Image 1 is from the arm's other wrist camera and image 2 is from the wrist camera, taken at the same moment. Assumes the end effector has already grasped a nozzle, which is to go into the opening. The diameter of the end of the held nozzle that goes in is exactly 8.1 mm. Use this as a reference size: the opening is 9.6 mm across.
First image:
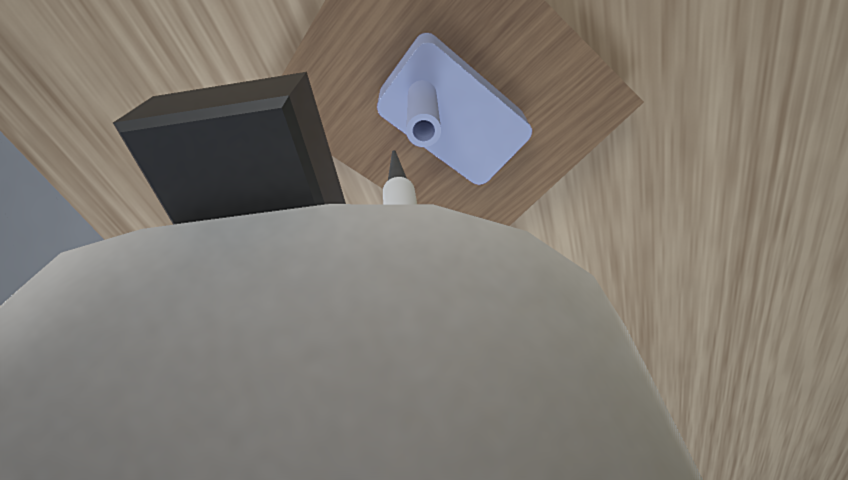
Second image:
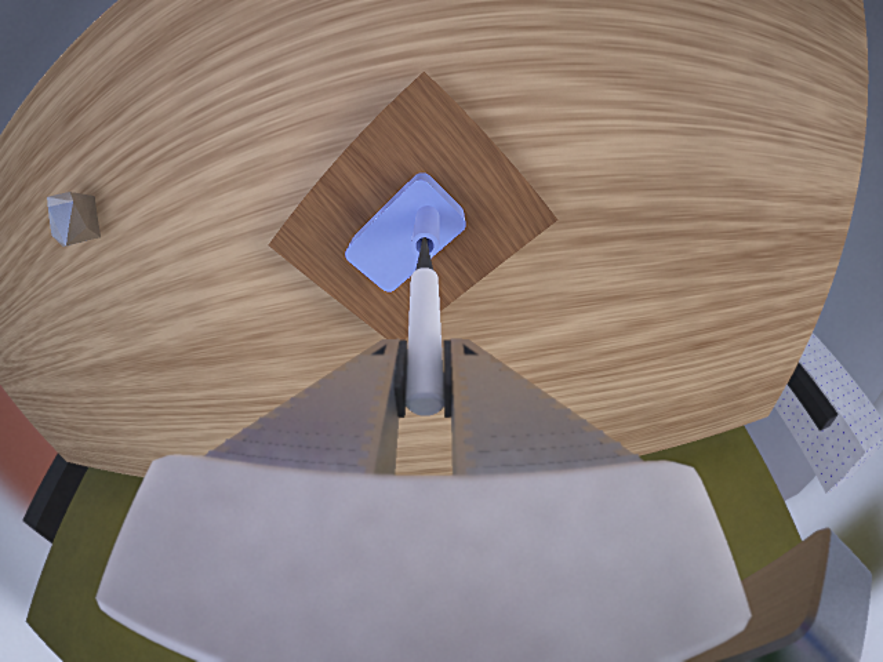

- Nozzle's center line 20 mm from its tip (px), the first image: (396, 173)
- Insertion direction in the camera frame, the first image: [-0.01, -0.59, 0.81]
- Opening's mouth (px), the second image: (424, 245)

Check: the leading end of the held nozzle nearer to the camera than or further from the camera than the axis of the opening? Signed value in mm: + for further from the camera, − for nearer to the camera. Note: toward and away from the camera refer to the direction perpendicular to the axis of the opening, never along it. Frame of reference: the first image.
1.4
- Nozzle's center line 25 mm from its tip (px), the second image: (424, 267)

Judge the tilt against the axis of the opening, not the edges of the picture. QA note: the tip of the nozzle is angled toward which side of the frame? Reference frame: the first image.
Left
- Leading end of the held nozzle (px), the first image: (394, 152)
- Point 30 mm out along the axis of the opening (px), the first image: (425, 162)
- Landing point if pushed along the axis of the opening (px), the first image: (395, 133)

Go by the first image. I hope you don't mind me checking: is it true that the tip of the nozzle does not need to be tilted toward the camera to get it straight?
No

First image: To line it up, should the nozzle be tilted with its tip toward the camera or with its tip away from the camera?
Tilt it 3° with its tip toward the camera.
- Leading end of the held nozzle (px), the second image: (424, 238)
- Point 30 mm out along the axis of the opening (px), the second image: (422, 272)
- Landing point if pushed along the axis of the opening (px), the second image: (425, 224)
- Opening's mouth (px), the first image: (423, 130)

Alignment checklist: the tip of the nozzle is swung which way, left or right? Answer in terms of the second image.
left

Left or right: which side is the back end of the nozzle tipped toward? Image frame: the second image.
Right
